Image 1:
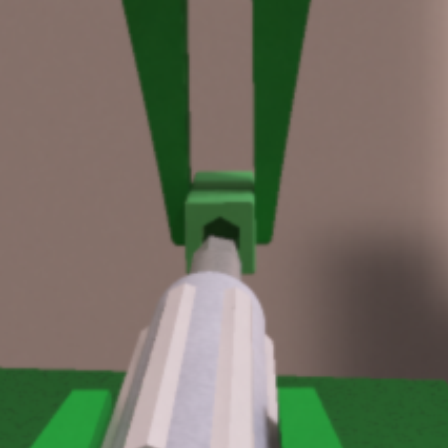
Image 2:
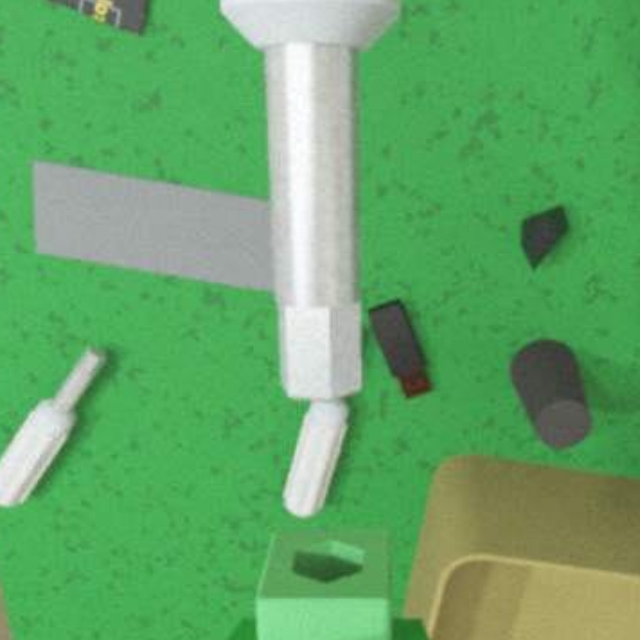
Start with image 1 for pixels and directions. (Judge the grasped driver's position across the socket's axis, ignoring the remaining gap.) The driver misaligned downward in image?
No

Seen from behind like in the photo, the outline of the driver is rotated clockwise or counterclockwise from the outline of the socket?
counterclockwise

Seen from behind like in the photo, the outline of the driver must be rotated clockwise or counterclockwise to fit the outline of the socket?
clockwise
